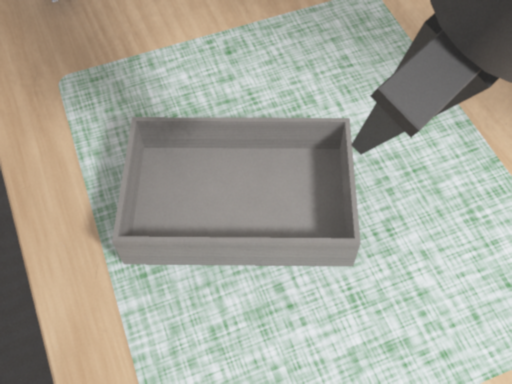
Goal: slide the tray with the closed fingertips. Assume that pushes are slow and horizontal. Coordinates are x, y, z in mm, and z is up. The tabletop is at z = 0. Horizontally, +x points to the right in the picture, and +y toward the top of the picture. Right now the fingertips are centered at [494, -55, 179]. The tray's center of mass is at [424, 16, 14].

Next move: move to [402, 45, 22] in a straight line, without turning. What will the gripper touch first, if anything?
Nothing
